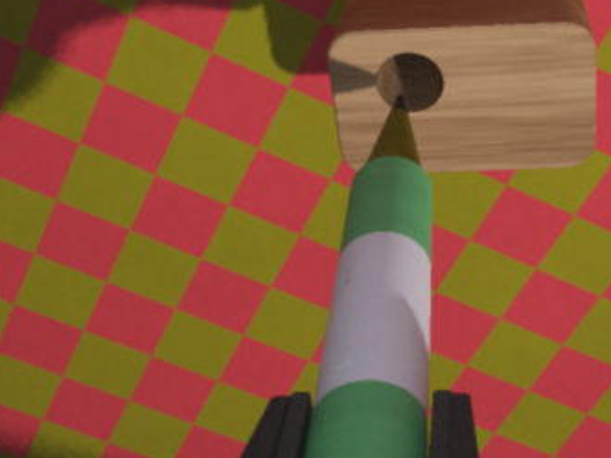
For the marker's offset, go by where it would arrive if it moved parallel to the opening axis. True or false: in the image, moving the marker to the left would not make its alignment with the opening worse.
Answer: False
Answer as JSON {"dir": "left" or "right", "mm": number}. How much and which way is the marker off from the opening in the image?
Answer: {"dir": "left", "mm": 1}
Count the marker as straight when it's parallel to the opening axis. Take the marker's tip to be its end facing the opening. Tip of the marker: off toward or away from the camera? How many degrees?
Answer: Away, 2°
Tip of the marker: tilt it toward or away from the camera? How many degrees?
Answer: Toward, 2°
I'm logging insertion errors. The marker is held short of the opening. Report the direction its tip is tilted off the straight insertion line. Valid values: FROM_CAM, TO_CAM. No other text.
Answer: FROM_CAM
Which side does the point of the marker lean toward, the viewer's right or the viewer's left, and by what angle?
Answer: The viewer's left, 2°
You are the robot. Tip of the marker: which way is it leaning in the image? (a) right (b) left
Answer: b
